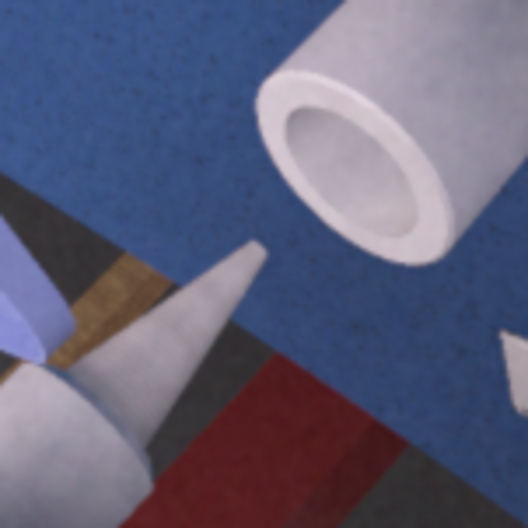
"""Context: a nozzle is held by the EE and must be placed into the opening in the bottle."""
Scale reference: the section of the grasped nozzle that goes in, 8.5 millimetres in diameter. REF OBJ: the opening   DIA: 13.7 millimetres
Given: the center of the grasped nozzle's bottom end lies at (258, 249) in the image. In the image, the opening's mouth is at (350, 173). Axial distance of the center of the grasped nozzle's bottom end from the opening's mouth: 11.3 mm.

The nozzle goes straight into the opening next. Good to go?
Yes. It's lined up and straight, so guide it straight in.
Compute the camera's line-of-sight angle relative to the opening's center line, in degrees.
61.1
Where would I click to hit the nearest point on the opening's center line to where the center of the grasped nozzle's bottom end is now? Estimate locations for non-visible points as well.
(264, 265)
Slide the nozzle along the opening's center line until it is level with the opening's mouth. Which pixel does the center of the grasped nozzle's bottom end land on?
(346, 156)
